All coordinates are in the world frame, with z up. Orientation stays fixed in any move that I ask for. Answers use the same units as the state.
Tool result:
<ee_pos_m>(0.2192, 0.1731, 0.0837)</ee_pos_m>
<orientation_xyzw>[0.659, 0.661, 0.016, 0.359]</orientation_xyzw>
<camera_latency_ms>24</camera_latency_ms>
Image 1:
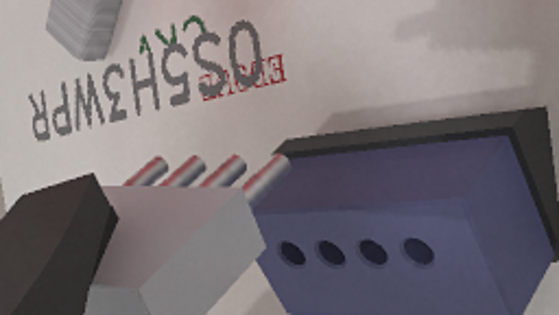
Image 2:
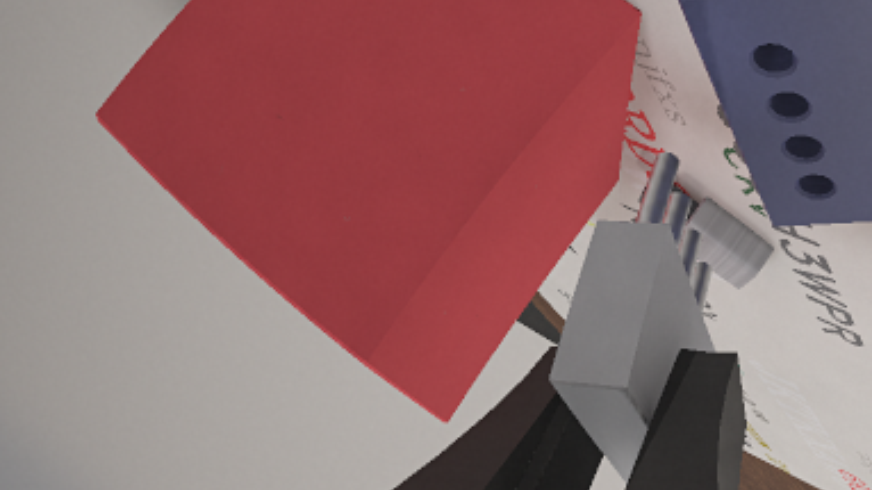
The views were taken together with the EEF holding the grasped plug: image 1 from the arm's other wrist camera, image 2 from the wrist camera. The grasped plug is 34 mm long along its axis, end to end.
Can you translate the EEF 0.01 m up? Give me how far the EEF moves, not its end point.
(0.0000, 0.0000, 0.0100)
